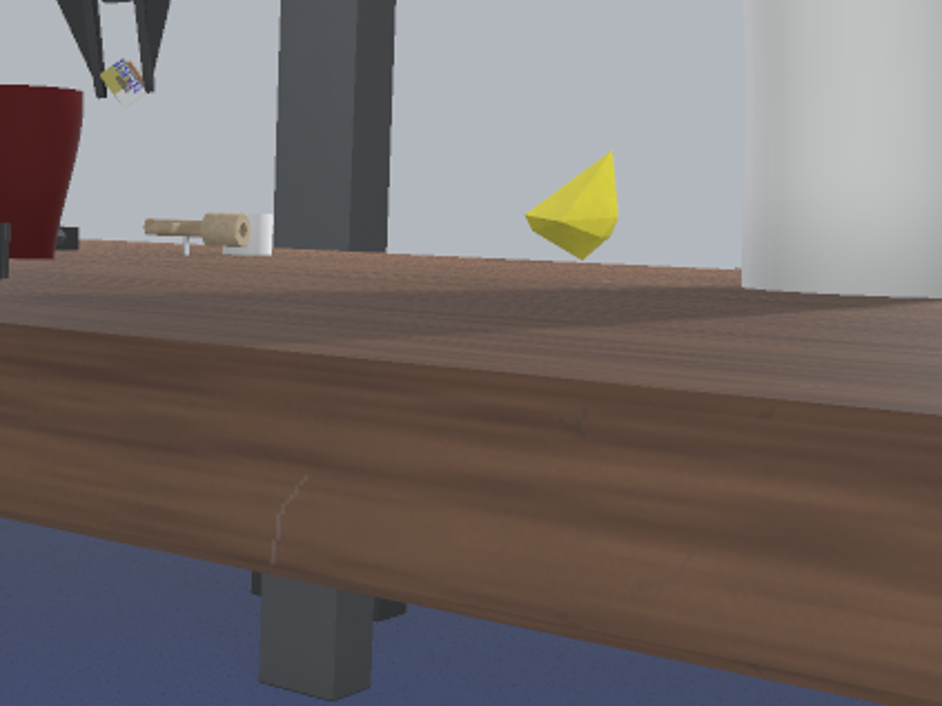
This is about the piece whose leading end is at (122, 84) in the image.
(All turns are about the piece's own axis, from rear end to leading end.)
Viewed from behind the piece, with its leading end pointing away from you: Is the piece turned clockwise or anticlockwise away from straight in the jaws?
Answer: clockwise

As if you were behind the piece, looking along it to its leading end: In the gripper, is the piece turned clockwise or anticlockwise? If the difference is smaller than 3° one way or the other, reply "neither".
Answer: clockwise

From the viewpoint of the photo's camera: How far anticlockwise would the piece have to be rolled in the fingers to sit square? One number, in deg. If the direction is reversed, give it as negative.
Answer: -29

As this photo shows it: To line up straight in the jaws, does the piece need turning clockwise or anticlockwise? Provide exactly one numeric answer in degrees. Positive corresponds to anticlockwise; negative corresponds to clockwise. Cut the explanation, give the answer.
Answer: -29
